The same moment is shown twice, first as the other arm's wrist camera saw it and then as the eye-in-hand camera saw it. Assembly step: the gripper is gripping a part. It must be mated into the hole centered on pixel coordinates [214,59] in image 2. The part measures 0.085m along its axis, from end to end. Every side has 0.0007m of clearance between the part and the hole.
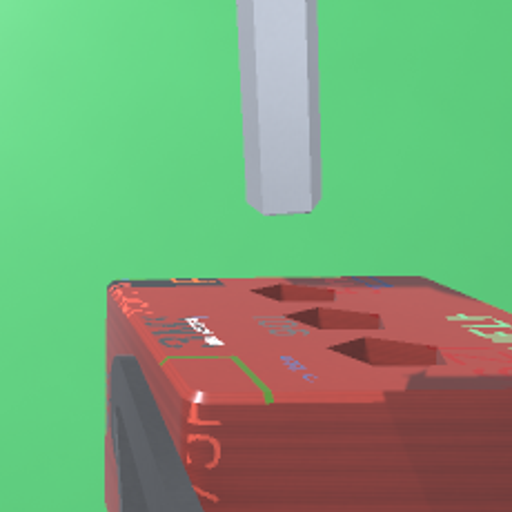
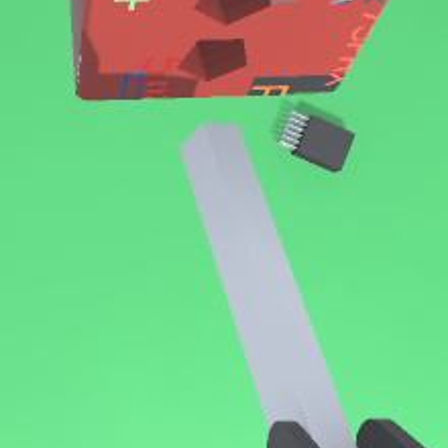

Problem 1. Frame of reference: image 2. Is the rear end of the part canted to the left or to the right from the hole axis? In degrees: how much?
right, 9°

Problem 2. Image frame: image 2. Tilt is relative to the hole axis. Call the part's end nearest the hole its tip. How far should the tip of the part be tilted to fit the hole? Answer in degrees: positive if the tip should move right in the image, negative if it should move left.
+9°

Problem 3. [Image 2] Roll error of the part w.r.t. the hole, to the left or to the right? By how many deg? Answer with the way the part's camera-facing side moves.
right, 14°

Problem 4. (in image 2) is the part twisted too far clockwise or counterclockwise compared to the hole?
clockwise

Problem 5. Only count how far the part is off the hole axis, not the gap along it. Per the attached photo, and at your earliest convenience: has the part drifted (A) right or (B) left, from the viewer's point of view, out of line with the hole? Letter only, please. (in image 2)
B

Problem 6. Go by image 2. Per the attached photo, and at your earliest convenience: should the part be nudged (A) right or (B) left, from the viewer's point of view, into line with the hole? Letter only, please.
A
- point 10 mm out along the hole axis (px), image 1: (299, 223)
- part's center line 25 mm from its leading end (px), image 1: (278, 36)

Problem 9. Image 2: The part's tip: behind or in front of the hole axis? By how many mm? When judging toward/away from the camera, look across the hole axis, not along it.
behind, 7.4 mm
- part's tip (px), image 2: (209, 140)
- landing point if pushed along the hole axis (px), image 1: (281, 282)

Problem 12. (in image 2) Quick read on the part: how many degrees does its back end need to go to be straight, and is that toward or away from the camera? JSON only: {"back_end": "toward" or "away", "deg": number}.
{"back_end": "away", "deg": 7}

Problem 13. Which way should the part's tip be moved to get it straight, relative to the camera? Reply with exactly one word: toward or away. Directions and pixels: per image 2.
toward
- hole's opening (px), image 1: (296, 293)
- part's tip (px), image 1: (284, 205)
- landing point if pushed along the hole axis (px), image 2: (202, 86)
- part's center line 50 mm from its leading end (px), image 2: (295, 390)
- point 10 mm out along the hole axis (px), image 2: (220, 107)

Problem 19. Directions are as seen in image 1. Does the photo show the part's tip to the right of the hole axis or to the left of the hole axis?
left

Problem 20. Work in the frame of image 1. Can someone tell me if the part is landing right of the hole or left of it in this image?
It's landing left of it.

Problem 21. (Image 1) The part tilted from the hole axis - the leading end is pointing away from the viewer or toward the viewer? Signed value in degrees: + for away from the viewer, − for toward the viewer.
11

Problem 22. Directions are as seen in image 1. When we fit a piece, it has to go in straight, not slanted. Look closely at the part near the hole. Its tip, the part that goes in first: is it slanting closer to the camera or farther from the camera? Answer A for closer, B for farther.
B
